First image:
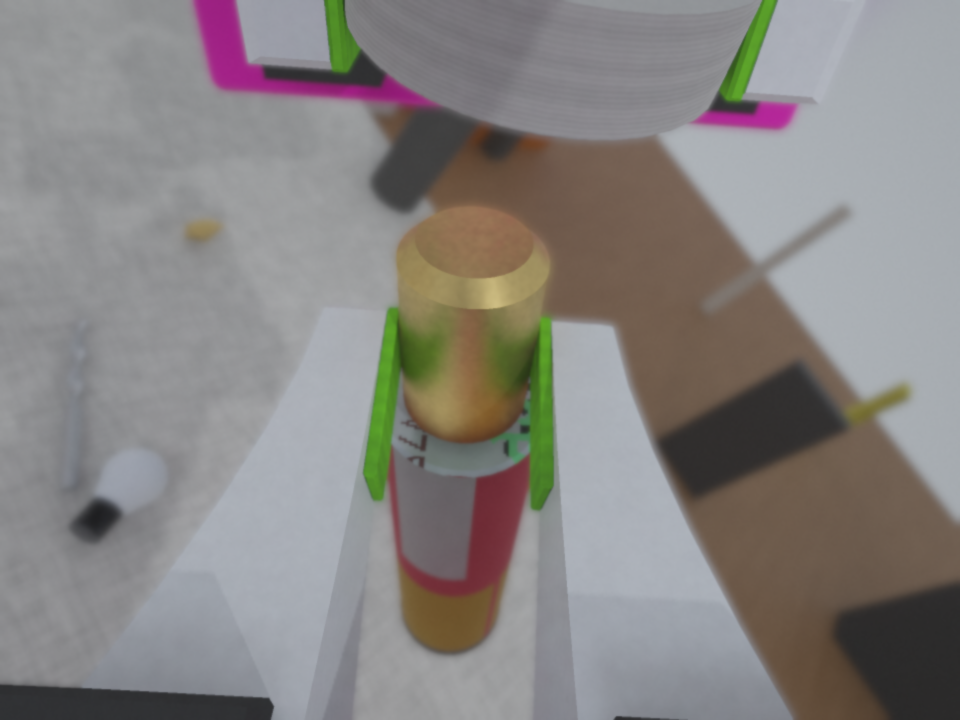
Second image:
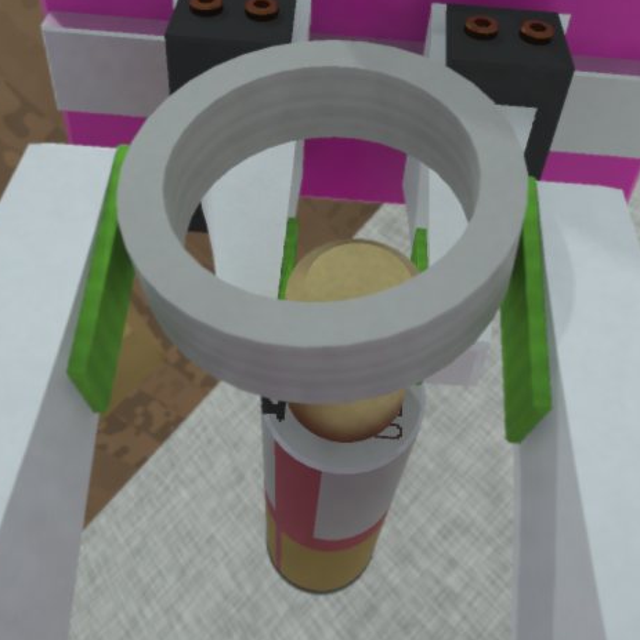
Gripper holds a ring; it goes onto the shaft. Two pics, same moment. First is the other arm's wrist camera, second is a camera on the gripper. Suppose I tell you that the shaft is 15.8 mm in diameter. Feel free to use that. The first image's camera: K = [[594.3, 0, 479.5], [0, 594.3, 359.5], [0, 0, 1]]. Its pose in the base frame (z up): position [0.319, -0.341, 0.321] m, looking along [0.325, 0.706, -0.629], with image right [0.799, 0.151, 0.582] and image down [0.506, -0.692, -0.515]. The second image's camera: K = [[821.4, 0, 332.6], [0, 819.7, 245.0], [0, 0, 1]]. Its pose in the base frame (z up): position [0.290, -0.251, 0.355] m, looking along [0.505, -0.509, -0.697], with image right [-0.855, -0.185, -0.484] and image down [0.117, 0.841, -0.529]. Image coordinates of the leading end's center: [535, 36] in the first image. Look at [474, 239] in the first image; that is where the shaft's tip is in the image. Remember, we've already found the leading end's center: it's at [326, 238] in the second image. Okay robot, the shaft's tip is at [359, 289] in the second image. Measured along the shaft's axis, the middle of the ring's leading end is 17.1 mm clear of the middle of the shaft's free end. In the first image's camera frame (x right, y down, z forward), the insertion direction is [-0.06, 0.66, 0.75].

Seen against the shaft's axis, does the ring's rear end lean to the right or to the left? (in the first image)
Right
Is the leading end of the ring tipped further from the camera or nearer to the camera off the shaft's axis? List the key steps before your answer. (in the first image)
If it were straight, the ring would be seen about 71° from end-on
It's seen about 68° from end-on
Its rear end leans 71 - 68 = 3° nearer to the camera, so its leading end points further from the camera
Answer: Further
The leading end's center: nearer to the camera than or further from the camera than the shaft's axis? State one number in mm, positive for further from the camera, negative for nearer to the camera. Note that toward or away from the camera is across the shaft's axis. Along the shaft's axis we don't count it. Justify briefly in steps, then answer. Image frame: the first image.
The first image: leading end at [535, 36], shaft at [474, 239]
The second image: leading end at [326, 238], shaft at [359, 289]
Let g be the gap along the axis, d the offset away from the first image's camera, and s the offset to the right in the first image
s ≈ 3.8 mm
In the first image it looks 17.1 mm out along the axis: 0.8 g + 0.6 d - 0.02 s = 17.1
In the second image it looks 3.8 mm out along the axis: 0.52 g - 0.85 d - 0.04 s = 3.8
Solving: g = 17.1 mm, d = 5.8 mm
Answer: +5.8
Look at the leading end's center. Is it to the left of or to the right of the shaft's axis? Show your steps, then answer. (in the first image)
Leading end at [535, 36], shaft at [474, 239]
Gap along the axis ≈ 17.1 mm
Pushed straight on, it lands at [514, 209]
Its miss has a component of 36.7 px to the right
Scale that way ≈ 9.76 px/mm
Offset = 36.7 / 9.76 = 3.8 mm
Answer: Right
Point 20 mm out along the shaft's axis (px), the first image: [489, 19]
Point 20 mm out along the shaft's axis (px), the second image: [378, 169]
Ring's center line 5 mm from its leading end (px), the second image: [323, 200]
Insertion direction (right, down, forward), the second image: [-0.05, 0.56, 0.83]
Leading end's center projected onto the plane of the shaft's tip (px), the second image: [318, 333]
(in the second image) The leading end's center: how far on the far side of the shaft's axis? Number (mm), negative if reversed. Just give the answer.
-5.8
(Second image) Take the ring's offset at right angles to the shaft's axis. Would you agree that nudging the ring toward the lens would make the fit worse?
Yes
